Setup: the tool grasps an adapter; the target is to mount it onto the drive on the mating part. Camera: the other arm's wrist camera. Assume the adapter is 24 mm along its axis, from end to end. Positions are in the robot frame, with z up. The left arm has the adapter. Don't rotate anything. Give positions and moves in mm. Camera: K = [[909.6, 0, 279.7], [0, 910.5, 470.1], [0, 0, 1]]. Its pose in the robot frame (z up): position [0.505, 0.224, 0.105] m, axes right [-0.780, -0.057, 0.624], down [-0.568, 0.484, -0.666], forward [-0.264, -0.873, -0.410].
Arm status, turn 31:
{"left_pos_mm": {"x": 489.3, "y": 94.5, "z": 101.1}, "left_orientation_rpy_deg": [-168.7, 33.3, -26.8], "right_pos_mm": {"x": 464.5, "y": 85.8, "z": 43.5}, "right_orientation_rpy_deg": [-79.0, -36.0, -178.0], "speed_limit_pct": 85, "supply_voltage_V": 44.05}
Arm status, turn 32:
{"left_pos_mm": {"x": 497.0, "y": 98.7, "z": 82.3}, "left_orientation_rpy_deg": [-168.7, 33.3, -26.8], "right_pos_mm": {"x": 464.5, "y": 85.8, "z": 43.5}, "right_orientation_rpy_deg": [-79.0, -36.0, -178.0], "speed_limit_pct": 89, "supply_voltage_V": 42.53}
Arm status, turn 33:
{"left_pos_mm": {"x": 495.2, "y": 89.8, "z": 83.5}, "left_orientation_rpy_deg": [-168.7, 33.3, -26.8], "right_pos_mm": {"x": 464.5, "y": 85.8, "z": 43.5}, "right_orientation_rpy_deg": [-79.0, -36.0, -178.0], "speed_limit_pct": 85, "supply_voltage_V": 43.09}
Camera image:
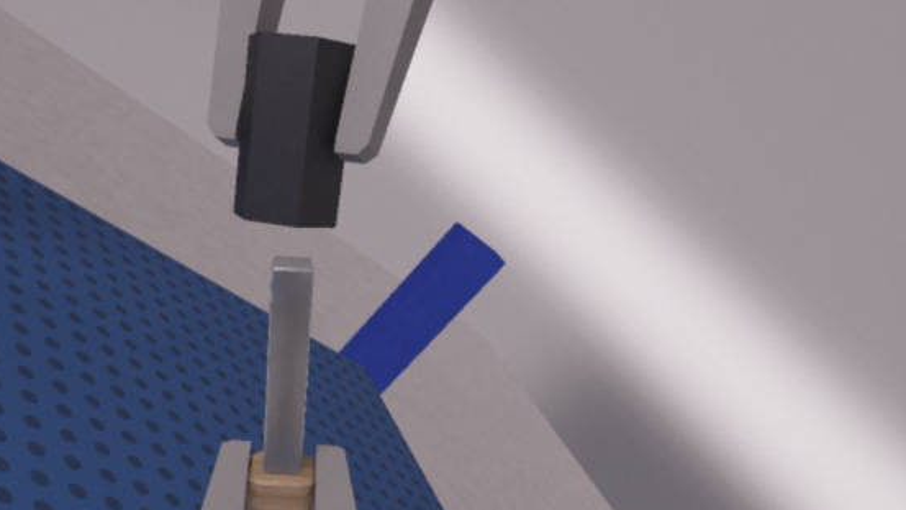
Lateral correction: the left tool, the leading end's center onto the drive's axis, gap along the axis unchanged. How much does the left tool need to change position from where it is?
{"x": -1.4, "y": 0.3, "z": 1.0}
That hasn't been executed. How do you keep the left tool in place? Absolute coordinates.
{"x": 495.2, "y": 89.8, "z": 83.5}
